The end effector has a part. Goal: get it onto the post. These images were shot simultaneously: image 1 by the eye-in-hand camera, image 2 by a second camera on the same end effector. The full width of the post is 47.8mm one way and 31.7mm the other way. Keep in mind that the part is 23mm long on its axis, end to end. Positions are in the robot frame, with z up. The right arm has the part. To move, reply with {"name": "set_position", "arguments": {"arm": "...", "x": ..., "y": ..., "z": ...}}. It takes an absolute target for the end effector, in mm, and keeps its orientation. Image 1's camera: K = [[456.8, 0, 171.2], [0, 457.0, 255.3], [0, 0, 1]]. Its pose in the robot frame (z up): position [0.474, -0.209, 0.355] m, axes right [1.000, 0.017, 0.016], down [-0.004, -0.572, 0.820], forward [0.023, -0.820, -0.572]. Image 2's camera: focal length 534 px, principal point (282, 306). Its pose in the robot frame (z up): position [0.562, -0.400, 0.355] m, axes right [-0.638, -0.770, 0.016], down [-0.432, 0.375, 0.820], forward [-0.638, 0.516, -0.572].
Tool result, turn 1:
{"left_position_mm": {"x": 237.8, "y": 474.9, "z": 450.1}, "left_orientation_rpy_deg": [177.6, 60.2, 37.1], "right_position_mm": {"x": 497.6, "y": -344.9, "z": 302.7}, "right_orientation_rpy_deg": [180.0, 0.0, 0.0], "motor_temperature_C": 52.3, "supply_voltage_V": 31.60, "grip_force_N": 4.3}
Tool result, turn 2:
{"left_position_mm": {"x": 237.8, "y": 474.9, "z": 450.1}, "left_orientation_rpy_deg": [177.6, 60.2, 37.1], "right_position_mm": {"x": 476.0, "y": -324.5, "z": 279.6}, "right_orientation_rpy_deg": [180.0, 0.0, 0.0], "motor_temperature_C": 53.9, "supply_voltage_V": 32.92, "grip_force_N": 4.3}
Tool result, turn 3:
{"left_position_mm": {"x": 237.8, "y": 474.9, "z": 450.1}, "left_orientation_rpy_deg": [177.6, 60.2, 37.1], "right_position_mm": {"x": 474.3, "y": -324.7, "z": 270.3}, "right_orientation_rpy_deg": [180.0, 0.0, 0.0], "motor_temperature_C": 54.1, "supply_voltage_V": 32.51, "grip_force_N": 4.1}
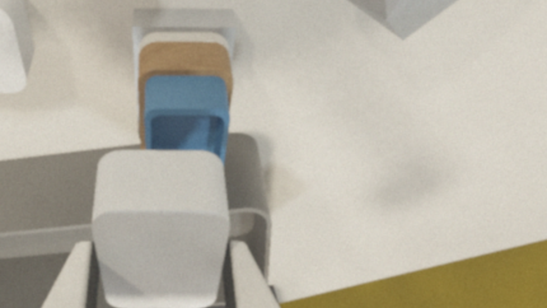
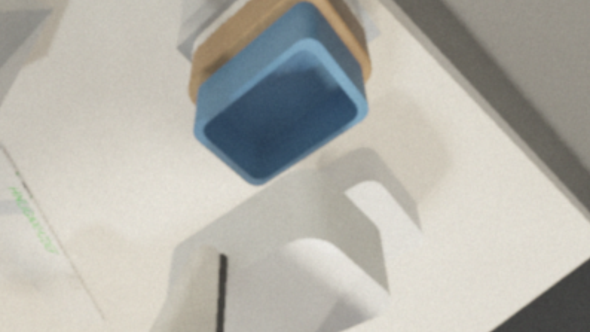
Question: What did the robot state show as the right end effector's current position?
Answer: {"x": 474.3, "y": -324.7, "z": 270.3}
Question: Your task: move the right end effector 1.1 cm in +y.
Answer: {"name": "set_position", "arguments": {"arm": "right", "x": 474.3, "y": -313.7, "z": 270.3}}
